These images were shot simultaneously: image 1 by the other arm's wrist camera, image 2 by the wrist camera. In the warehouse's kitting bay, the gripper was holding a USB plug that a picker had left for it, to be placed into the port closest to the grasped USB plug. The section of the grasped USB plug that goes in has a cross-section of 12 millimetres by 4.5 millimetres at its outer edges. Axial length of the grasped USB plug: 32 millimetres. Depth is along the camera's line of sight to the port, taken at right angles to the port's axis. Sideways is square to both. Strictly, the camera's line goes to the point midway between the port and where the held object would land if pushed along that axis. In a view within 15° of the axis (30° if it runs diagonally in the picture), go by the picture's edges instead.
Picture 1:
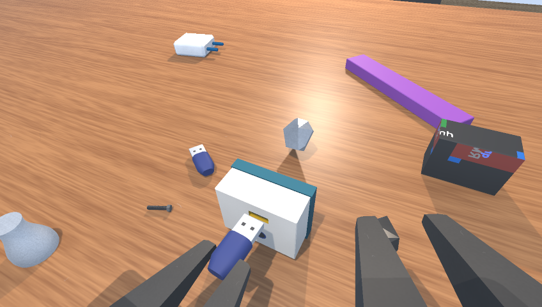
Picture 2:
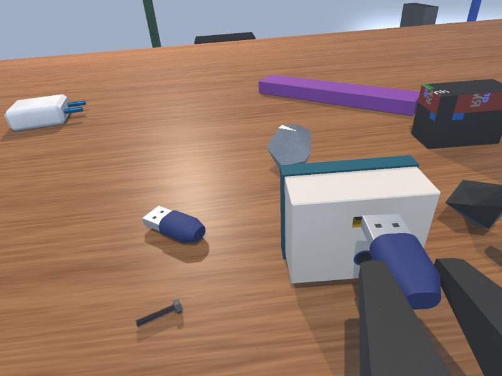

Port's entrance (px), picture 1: (258, 217)
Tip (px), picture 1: (254, 220)
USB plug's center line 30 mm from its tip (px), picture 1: (218, 270)
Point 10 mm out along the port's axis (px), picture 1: (248, 231)
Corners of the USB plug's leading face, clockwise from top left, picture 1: (244, 212), (264, 222), (264, 227), (245, 217)
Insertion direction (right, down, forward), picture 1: [0.46, -0.63, 0.63]
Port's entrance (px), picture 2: (370, 221)
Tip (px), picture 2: (379, 219)
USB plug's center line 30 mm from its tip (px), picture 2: (418, 294)
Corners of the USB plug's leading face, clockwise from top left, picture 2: (362, 214), (399, 213), (397, 224), (360, 225)
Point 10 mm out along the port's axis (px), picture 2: (381, 240)
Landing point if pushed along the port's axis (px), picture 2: (374, 210)
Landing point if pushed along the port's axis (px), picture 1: (259, 212)
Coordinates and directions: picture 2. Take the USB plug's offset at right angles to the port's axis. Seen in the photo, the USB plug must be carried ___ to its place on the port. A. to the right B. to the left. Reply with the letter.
B
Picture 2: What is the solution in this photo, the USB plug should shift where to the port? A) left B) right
A
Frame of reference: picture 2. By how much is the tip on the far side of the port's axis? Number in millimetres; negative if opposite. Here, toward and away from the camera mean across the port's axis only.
-3.6
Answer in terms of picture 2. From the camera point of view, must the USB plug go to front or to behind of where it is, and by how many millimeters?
To behind, 3.6 mm
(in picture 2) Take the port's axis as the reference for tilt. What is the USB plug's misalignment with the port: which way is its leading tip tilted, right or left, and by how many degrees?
Right, 2.3 degrees
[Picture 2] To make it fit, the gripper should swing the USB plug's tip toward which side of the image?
Left
